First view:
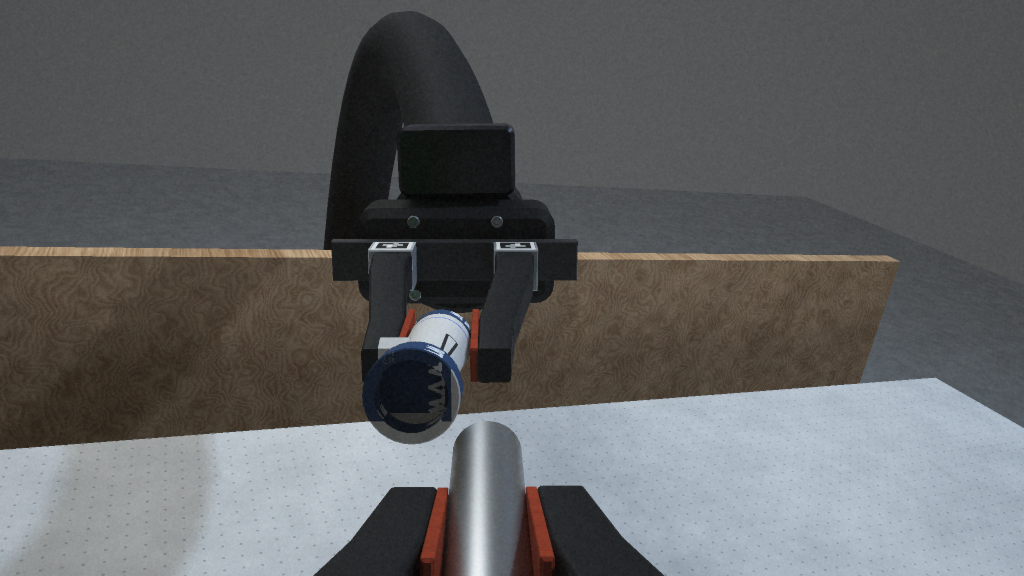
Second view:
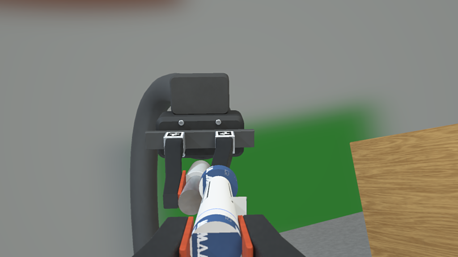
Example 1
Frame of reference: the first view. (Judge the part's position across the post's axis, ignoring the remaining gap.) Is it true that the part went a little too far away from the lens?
No

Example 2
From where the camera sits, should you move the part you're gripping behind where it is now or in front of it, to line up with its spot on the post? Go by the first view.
Behind

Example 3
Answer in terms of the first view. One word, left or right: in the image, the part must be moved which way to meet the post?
right

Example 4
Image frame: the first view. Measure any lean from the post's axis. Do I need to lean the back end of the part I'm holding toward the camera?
Yes.

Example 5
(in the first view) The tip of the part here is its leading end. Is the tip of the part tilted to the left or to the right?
The tip is tilted to the left.
